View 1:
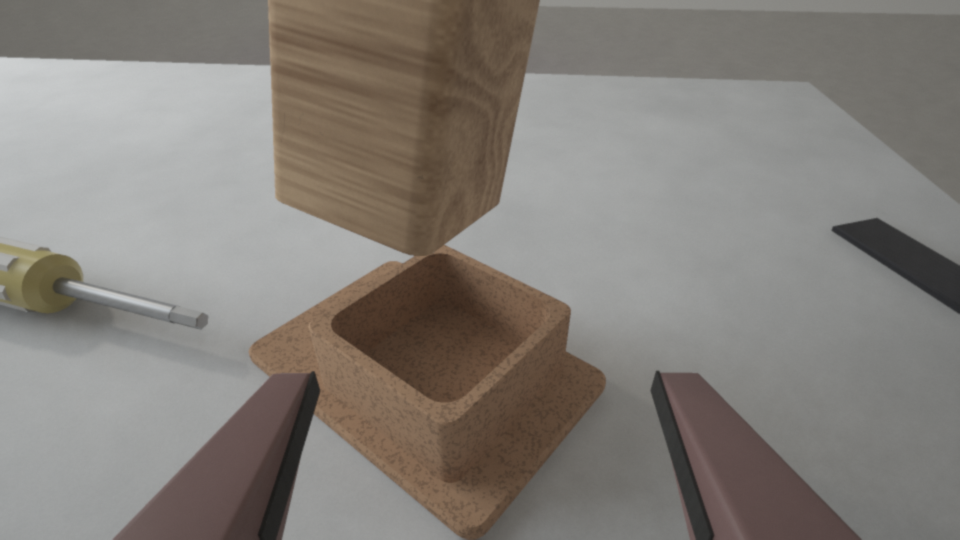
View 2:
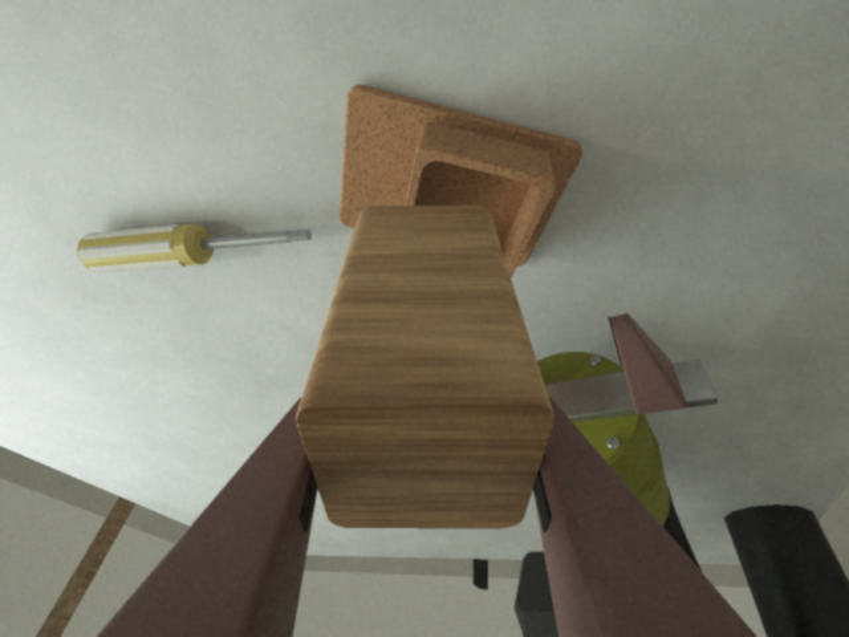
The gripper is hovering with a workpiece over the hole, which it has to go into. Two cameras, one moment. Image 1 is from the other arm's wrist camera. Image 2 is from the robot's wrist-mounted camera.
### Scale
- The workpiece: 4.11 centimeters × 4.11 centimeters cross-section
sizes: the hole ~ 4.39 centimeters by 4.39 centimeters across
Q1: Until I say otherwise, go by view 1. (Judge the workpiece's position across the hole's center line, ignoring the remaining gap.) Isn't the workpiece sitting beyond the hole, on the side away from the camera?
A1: Yes
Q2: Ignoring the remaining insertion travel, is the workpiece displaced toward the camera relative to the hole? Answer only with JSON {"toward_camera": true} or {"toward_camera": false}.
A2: {"toward_camera": false}
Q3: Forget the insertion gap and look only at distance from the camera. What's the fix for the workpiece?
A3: Move it toward the camera.
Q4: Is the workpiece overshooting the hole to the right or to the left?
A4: left
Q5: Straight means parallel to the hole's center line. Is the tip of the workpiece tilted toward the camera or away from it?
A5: toward
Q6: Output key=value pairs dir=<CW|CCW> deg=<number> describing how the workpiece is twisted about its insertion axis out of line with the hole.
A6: dir=CCW deg=12.7
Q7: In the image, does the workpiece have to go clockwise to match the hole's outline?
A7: Yes.
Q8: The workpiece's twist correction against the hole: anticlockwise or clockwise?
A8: The twist correction is clockwise.
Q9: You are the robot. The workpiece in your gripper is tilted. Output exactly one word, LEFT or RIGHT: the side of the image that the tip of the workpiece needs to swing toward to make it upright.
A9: RIGHT
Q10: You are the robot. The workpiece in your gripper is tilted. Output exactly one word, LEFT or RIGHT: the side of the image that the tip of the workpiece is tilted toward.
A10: LEFT
